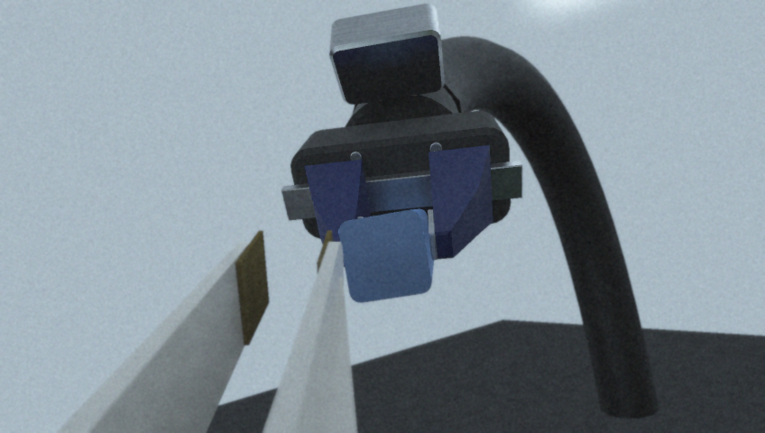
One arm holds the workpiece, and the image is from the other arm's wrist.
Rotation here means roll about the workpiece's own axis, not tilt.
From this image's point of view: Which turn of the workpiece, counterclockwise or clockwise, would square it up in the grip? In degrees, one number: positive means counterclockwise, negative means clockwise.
-4
